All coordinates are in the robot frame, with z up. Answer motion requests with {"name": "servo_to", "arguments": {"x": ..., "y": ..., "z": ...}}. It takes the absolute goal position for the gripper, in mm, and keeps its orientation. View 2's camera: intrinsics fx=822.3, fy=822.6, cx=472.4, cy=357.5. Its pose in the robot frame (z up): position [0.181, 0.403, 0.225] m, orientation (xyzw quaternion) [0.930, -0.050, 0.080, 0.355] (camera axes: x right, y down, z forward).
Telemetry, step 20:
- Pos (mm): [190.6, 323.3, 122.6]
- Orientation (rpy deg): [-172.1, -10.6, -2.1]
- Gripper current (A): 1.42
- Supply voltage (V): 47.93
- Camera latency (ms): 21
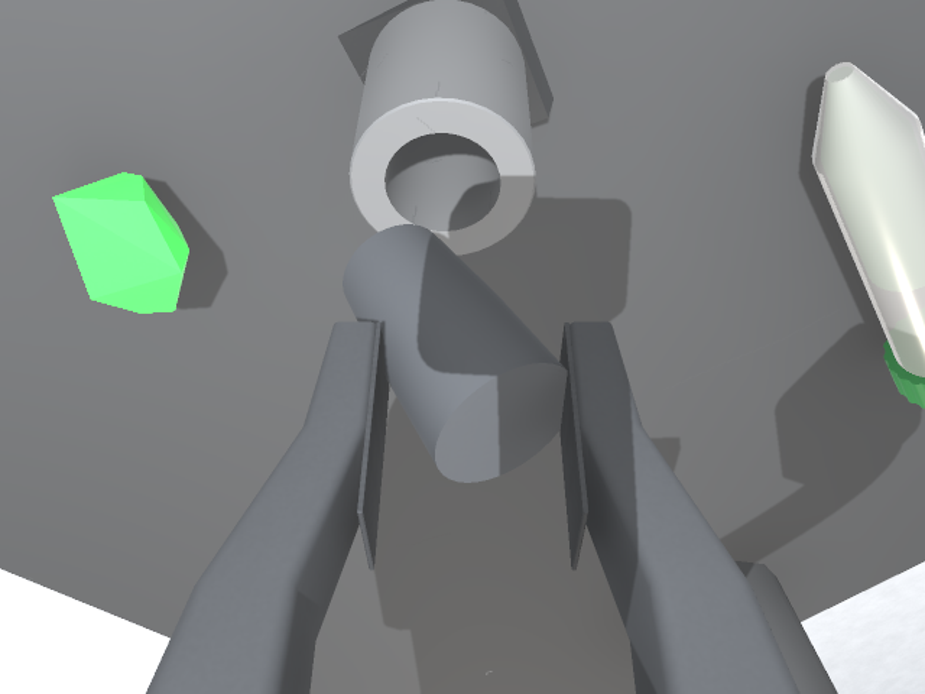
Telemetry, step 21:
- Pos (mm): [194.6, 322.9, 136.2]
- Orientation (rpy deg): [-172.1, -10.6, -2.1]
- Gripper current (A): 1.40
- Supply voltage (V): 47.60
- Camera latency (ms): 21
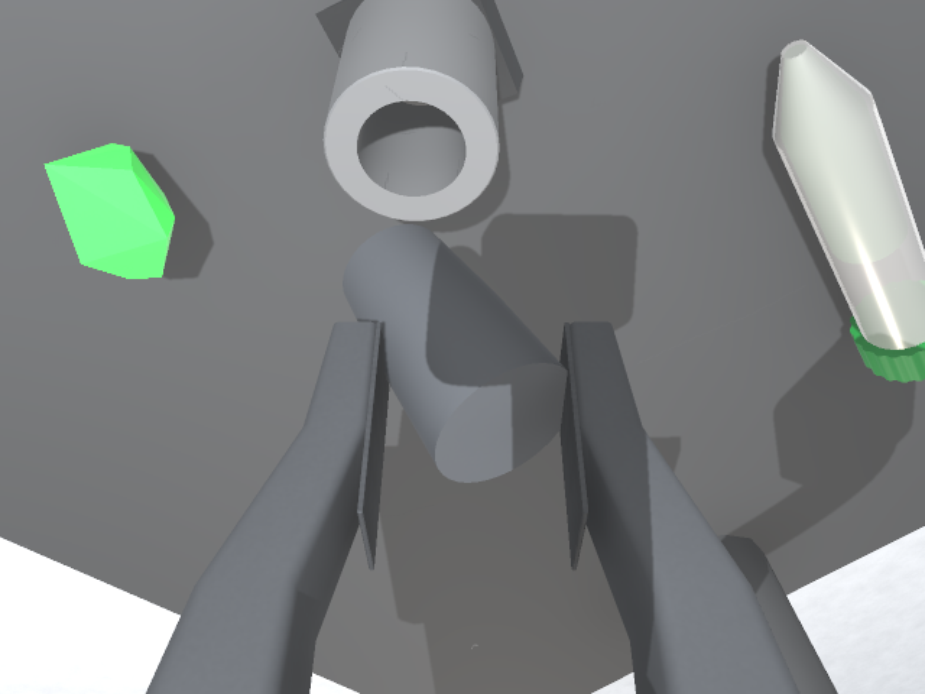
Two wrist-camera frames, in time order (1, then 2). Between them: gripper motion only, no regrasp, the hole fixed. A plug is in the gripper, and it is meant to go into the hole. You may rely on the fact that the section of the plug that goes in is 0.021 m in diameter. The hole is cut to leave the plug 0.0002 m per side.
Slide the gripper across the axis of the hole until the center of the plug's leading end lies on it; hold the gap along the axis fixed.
{"name": "servo_to", "arguments": {"x": 195.6, "y": 322.4, "z": 136.4}}

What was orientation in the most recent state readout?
[-172.1, -10.6, -2.1]

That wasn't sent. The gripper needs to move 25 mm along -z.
{"name": "servo_to", "arguments": {"x": 194.6, "y": 322.9, "z": 111.2}}
